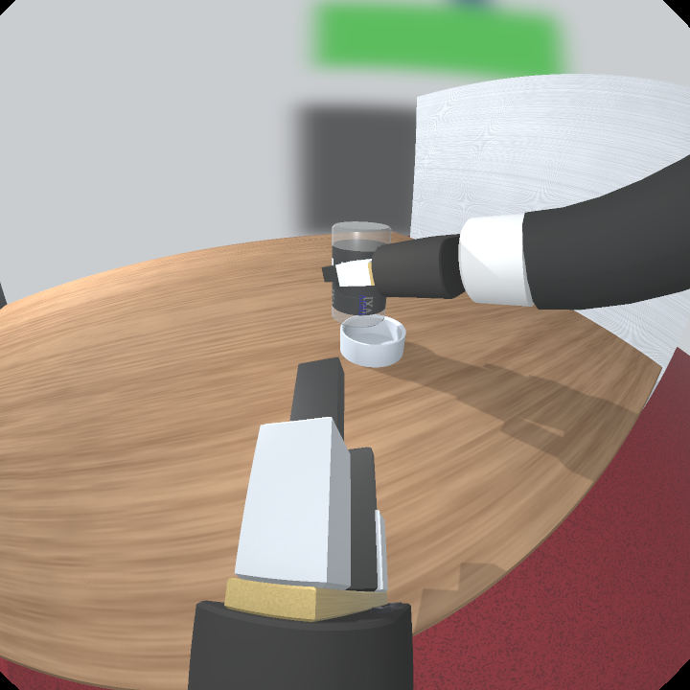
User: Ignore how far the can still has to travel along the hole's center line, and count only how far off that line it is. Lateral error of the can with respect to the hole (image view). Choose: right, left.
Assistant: Left
